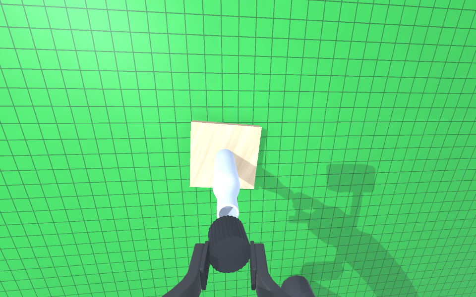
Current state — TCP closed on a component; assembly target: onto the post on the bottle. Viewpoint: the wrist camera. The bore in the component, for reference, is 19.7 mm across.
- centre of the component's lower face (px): [226, 231]
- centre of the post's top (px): [228, 214]
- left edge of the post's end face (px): [216, 215]
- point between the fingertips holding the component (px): [229, 250]
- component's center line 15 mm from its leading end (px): [229, 248]
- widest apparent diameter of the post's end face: 23 px
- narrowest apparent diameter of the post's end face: 19 px
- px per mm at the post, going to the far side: 1.0
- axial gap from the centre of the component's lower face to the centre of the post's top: 25.0 mm
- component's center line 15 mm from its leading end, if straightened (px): [227, 250]
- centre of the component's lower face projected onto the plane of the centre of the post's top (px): [225, 208]

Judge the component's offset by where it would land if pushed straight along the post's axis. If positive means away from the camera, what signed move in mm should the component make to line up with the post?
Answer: +5.3 mm

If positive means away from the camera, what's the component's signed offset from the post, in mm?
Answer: -5.3 mm

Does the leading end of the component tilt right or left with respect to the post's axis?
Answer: left

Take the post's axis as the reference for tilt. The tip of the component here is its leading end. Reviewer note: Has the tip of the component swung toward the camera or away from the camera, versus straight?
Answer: The tip has swung 4° away from the camera.

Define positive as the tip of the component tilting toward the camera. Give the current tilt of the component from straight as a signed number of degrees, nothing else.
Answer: -4
